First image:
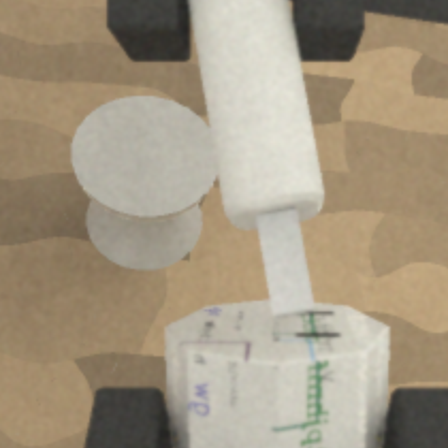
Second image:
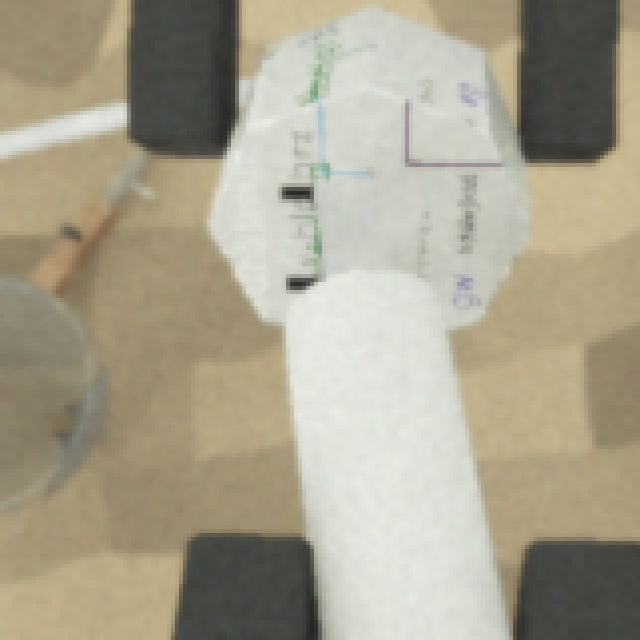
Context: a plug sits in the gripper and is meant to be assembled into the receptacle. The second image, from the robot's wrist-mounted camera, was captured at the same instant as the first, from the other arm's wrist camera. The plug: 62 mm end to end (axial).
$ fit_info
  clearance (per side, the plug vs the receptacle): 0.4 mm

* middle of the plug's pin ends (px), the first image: [294, 314]
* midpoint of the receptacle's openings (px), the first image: [315, 323]
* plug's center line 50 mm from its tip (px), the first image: [241, 18]
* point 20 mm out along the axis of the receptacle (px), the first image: [317, 203]
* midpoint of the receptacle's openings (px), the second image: [313, 240]
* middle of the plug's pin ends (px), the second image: [343, 222]
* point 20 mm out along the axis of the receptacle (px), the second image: [297, 351]
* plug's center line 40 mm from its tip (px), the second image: [396, 548]
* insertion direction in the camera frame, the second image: [0.01, -0.61, 0.79]
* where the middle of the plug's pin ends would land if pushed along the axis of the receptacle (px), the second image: [344, 208]
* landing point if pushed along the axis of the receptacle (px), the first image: [294, 331]
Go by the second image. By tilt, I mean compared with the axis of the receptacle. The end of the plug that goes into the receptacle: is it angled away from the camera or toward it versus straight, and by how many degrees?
Toward the camera, 15°
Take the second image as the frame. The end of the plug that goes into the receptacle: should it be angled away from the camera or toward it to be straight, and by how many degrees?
Away from the camera, 15°
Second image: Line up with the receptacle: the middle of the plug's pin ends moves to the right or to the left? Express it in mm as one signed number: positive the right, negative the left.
-3.1
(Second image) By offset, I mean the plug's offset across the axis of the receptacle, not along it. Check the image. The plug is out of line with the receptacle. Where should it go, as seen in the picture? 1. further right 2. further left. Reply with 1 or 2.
2
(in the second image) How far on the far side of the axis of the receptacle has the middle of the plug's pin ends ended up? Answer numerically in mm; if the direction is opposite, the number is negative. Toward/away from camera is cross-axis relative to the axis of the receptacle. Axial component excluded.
-4.9
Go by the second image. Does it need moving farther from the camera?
Yes.
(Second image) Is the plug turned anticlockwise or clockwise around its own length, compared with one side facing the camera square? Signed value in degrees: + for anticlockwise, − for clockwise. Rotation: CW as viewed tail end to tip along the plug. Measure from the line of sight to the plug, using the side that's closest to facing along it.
-5
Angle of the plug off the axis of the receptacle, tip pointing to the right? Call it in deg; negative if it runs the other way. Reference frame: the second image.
-12
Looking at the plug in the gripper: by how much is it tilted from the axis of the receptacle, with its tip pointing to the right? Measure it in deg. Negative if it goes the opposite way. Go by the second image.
-12
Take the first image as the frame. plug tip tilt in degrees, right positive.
11
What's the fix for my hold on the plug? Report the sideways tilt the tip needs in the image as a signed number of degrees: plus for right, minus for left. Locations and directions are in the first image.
-11°
